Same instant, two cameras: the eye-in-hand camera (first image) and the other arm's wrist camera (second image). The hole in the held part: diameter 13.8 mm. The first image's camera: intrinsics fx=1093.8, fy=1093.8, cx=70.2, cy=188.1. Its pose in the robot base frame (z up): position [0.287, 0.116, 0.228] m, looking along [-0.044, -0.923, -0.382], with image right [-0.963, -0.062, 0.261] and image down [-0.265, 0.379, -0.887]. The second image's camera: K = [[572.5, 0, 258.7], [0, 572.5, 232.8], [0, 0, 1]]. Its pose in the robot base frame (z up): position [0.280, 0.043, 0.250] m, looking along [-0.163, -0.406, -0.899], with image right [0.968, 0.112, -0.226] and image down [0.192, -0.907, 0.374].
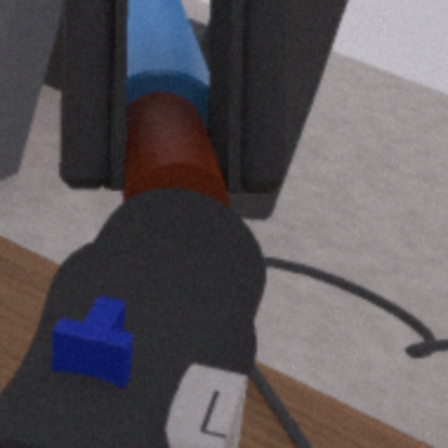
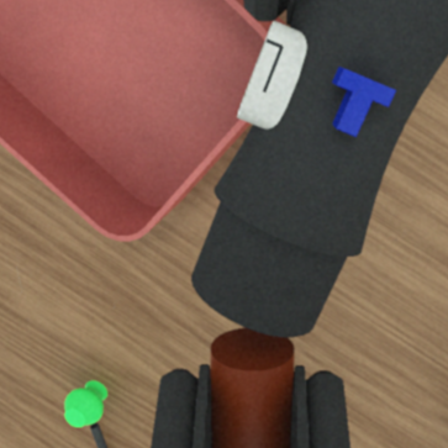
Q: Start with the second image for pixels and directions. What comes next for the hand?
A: Swing the held part's tail end 20.8° to the left, pivoting on its leading end. Shift the held part 4.3 mm toward the viewer. Then slide it straight on.
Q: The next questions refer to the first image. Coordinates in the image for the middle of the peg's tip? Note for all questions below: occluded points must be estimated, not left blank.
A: [177, 209]
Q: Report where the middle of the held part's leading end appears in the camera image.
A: [180, 264]
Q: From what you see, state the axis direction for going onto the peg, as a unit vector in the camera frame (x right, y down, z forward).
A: [-0.03, -0.46, 0.89]
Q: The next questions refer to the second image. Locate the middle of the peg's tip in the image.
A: [252, 347]
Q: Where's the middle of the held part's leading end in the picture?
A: [253, 299]
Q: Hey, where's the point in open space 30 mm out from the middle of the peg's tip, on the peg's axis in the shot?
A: [255, 157]
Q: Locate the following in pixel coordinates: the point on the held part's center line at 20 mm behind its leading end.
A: [302, 185]
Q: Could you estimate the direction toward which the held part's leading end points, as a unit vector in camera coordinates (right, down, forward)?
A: [-0.37, 0.88, 0.30]
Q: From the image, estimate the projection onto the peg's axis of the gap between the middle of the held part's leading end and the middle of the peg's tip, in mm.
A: 6.2
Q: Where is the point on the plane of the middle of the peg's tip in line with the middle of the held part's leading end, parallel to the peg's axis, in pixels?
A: [252, 334]
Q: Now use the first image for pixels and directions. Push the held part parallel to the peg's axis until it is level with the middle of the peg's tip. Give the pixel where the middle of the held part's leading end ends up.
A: [174, 239]
